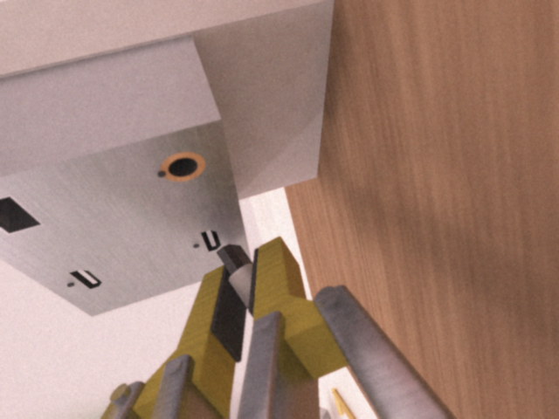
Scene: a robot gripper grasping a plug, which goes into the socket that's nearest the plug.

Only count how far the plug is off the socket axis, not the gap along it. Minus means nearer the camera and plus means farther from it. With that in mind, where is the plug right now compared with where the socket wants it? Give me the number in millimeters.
+1.9 mm
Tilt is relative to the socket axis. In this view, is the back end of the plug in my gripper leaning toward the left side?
No
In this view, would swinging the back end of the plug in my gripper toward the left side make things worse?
No
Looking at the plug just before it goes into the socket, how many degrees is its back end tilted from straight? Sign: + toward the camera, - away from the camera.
-11.4°
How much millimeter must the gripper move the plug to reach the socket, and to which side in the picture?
4.8 mm to the left
